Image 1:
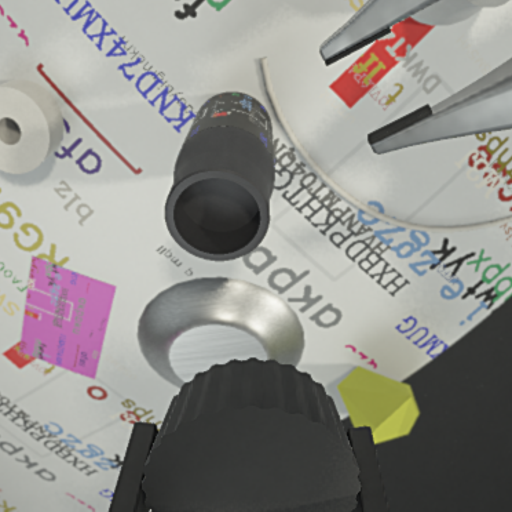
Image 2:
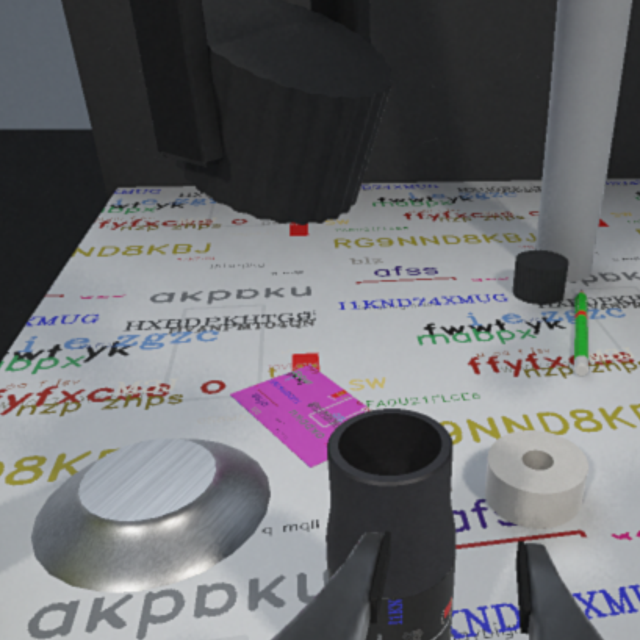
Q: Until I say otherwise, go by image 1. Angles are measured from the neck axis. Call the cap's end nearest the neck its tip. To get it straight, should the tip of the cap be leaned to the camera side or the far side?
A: Lean it 22° to the camera side.
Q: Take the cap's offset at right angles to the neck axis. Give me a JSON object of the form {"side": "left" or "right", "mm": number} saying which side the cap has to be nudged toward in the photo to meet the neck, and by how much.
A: {"side": "left", "mm": 15}
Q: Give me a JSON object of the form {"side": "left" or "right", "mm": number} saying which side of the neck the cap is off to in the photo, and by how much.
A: {"side": "right", "mm": 15}
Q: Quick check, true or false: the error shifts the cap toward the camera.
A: False
